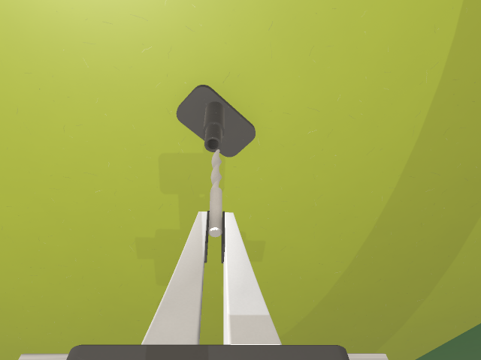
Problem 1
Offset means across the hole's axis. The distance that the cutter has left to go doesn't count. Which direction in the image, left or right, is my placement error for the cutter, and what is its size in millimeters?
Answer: Right, 3.1 mm
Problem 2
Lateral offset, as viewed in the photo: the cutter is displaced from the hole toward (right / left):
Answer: Right
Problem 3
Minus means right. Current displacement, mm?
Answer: -3.1 mm
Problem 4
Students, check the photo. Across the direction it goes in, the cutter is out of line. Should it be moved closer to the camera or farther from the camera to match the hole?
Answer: Closer
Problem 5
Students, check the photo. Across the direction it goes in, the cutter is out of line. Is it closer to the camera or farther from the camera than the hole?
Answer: Farther
